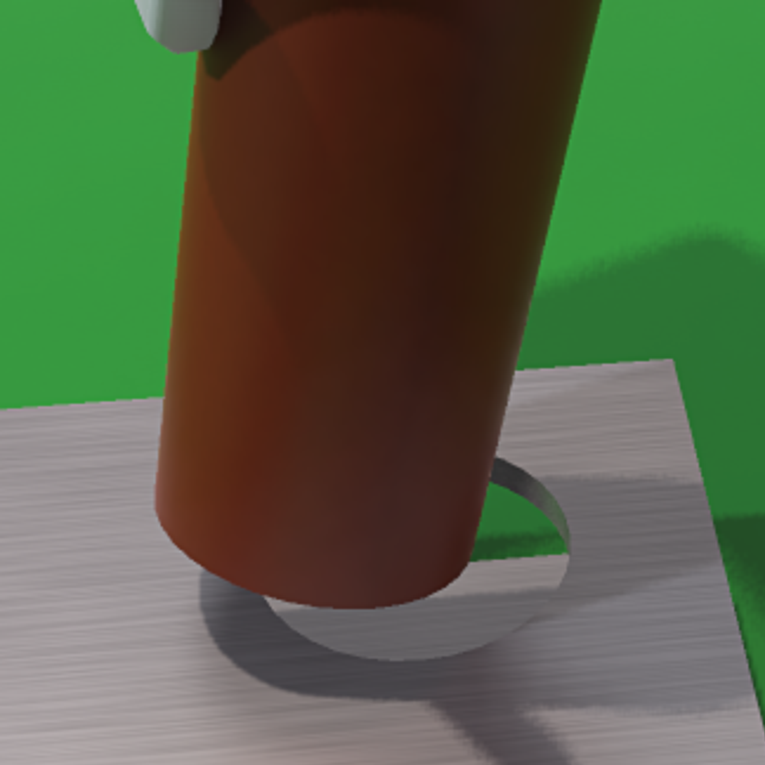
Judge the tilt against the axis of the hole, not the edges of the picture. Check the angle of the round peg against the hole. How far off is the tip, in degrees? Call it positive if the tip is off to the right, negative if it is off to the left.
-15.6°
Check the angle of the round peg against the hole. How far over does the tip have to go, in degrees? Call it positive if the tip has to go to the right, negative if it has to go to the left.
+15.6°
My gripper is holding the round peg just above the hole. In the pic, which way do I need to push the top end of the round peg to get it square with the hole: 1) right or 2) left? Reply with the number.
2
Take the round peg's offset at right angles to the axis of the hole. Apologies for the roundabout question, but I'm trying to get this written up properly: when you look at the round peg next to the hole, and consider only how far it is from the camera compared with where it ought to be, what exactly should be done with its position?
Move it farther from the camera
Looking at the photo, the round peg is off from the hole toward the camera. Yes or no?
Yes
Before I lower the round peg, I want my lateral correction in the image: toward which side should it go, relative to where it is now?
The right.
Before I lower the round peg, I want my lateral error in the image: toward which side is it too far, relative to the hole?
The left.
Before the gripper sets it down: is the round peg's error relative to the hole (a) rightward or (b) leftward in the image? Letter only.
b
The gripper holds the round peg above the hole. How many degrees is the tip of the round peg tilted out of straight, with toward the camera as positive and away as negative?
+8.7°
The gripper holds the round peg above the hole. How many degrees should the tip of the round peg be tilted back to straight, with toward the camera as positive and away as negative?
-8.7°
